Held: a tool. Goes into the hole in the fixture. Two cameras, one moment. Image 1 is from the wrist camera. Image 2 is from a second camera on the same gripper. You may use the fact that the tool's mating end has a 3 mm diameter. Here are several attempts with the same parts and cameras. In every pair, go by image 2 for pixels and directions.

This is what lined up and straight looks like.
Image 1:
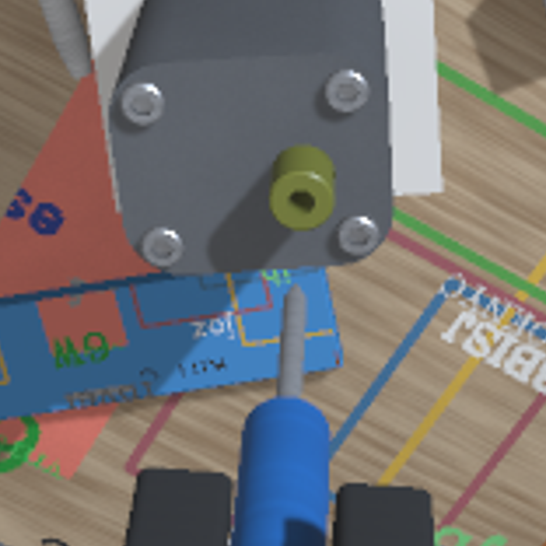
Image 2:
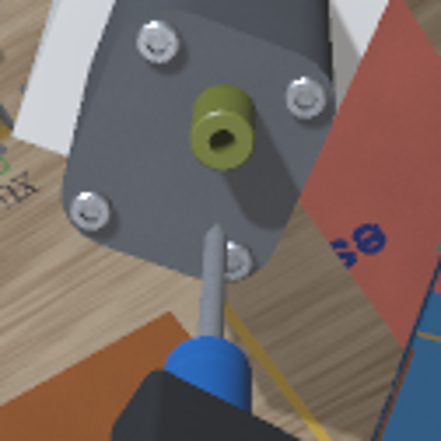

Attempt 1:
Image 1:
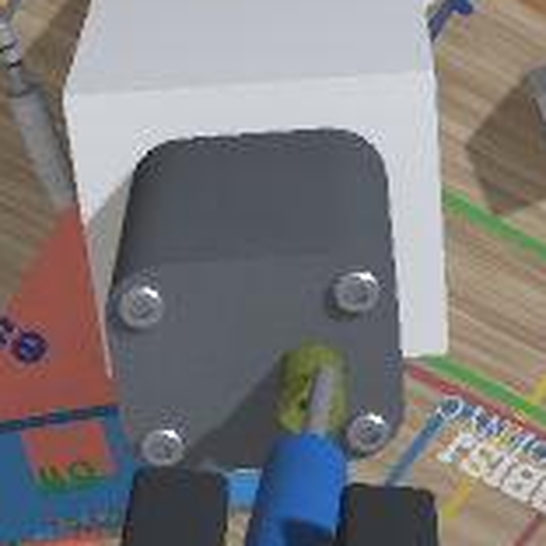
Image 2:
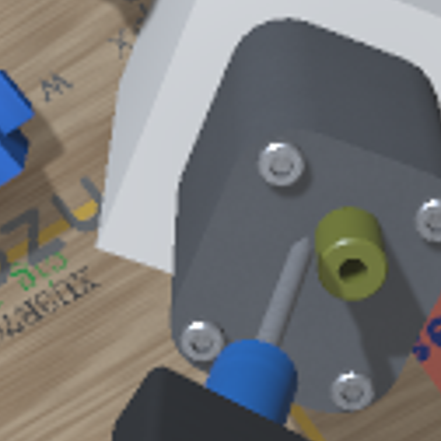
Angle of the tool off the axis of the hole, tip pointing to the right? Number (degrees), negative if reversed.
11

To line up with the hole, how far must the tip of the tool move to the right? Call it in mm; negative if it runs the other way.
5.4

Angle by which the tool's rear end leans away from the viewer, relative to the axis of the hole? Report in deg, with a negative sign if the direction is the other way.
-2

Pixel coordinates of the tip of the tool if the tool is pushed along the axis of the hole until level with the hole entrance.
(307, 235)

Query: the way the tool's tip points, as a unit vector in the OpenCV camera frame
[0.16, -0.46, 0.88]
